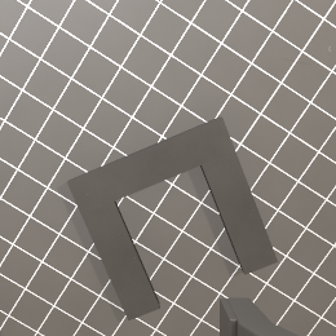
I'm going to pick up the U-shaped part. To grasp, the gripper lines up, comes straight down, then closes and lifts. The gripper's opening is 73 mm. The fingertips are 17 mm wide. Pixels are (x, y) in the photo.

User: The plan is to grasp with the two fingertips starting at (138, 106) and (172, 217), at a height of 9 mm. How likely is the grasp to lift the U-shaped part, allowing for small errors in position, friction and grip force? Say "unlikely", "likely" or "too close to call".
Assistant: too close to call
